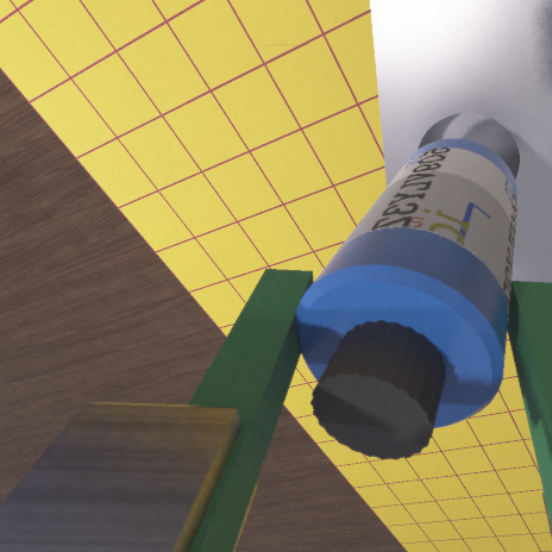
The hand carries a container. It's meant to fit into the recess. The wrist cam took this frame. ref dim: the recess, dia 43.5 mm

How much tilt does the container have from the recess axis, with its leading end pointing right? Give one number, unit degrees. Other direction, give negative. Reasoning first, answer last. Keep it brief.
Leading end at (457, 195)
50 mm back along its center line: (423, 281)
If it were straight, that would be at (443, 285)
The difference has a component of 19.7 px left
At about 4.21 px/mm, that's 19.7 / 4.21 = 4.7 mm
Its back end leans asin(4.7 / 50) = 5° that way, so its leading end points right
=> 5
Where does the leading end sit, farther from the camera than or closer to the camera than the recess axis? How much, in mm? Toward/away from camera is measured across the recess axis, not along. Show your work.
Leading end at (457, 195), recess at (467, 165)
Gap along the axis ≈ 36.1 mm
Pushed straight in, it lands at (463, 158)
Its miss has a component of 6.2 px closer to the camera
Scale that way ≈ 2.27 px/mm
Offset = 6.2 / 2.27 = 2.7 mm
=> 2.7 mm closer
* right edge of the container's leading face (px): (511, 205)
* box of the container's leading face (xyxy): [404, 143, 511, 241]
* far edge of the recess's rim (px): (460, 210)
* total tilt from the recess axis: 5 degrees
